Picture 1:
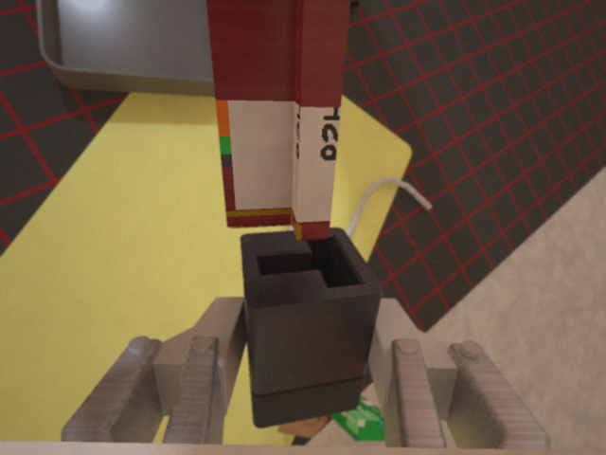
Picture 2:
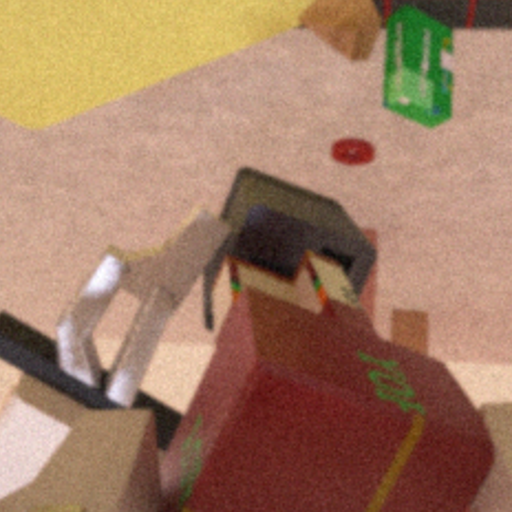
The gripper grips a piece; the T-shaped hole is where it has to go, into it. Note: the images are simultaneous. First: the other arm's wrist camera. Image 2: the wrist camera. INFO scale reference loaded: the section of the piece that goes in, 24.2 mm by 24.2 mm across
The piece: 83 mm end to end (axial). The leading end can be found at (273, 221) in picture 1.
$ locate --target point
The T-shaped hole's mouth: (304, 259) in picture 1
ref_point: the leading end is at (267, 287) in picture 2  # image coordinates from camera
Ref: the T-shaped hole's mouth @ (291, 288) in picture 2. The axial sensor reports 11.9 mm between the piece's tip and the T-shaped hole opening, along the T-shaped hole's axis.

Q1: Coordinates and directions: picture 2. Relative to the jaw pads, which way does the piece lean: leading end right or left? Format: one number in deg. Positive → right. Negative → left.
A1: -8

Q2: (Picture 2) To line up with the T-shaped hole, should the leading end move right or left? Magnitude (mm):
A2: Right, 5.3 mm

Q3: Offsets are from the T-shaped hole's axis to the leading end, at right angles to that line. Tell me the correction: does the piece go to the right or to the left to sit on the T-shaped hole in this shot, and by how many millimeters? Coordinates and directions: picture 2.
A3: To the right, 5.3 millimeters

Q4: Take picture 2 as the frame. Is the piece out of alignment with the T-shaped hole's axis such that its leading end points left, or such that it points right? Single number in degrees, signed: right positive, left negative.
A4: 0

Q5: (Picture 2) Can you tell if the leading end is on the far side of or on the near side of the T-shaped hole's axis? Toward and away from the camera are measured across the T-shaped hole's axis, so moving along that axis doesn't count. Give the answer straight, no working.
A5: Near side

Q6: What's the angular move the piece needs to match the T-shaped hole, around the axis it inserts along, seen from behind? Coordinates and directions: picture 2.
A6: 2 degrees counterclockwise

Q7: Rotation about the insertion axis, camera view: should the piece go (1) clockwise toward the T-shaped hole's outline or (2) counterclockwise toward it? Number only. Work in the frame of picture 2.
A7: 2
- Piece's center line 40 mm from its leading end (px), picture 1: (272, 49)
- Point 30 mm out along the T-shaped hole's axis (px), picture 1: (309, 156)
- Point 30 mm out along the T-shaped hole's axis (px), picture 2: (308, 338)
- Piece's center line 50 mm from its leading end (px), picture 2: (294, 392)
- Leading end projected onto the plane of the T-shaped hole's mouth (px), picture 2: (263, 270)
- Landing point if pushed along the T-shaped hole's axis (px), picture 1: (274, 258)

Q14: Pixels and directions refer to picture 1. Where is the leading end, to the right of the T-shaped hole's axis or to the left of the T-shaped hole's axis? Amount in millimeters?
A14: Left, 8.6 mm

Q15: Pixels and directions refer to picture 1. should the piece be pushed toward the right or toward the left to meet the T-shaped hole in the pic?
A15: toward the right
